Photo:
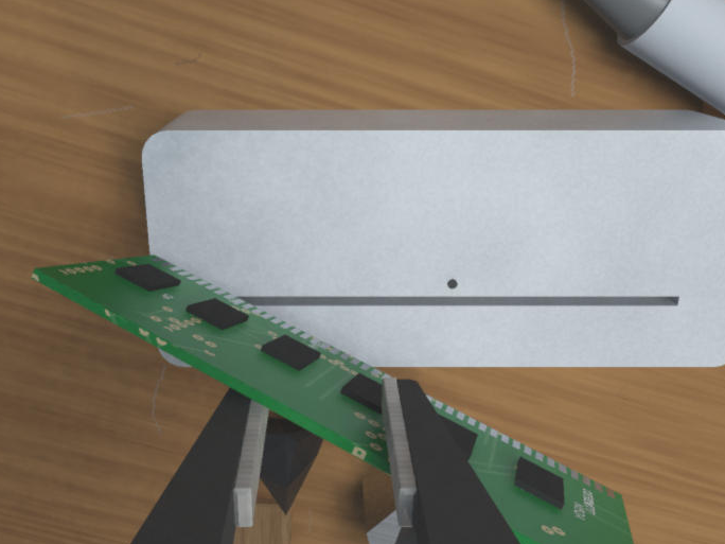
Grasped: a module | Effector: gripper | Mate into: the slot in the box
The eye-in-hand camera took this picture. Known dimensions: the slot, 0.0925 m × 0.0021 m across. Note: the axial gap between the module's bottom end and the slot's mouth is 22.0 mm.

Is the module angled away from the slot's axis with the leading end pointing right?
yes

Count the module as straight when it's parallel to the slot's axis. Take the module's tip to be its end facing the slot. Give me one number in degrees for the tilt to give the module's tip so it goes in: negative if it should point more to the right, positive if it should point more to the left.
+12°

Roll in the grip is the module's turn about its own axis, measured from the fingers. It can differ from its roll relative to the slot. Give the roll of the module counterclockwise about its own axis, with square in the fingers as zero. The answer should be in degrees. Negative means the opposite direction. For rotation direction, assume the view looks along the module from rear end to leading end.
-24

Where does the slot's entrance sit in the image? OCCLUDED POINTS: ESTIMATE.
[451, 301]

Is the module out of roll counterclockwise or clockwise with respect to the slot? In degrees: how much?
22 degrees clockwise

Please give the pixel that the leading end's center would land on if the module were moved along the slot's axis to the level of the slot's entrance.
[360, 318]

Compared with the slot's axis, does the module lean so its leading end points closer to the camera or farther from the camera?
farther

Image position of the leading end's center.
[366, 368]

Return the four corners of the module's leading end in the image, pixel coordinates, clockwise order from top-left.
[164, 259], [607, 487], [603, 495], [162, 267]

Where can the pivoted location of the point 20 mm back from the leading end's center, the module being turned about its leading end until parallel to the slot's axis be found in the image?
[373, 430]

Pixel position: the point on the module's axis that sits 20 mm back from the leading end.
[334, 395]

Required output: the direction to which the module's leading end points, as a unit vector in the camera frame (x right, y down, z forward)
[0.29, -0.07, 0.95]
